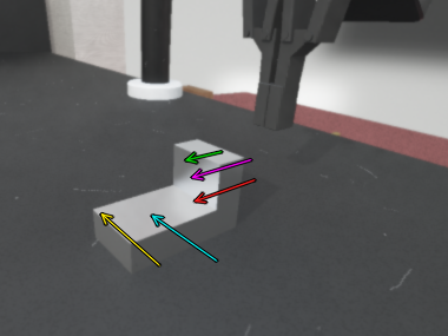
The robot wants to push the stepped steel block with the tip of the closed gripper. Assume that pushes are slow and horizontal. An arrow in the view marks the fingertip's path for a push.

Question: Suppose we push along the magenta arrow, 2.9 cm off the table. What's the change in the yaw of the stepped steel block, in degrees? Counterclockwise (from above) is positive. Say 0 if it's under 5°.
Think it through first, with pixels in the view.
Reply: The push goes from (250, 159) to (192, 177).
In the view, it goes mostly left.
The center of mass is at (179, 205). Projected to the push's height, it's at (180, 181).
The push's line passes through the center of mass.
Pushing left, through the center of mass, slides it with almost no turn.
Answer: 0
